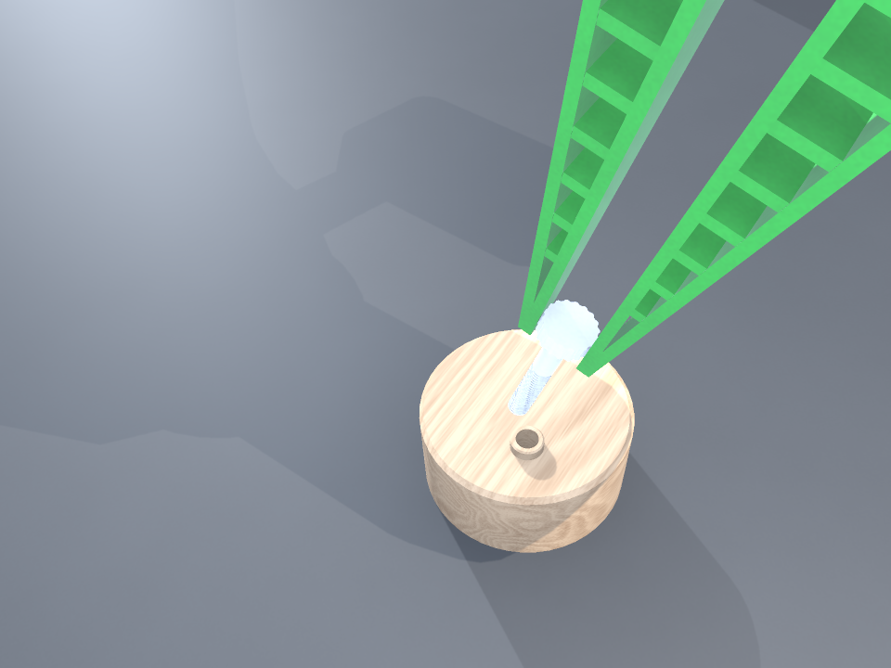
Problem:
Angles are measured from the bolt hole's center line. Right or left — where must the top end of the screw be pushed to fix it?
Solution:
It must be pushed to the left.

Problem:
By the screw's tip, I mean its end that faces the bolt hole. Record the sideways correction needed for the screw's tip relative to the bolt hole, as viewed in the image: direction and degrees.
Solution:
Right, 17°

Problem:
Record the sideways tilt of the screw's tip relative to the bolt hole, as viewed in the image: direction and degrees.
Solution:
Left, 17°

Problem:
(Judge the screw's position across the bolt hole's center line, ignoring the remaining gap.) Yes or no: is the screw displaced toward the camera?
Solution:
No

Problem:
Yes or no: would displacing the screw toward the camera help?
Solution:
Yes

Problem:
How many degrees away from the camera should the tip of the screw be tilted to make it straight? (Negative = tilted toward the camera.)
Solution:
-6°

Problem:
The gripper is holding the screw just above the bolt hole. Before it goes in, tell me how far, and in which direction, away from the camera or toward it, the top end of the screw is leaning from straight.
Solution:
6 degrees, toward the camera

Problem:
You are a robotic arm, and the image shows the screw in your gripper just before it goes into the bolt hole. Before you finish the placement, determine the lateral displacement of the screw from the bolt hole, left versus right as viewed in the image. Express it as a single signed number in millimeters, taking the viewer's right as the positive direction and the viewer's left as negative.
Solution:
-2.5 mm
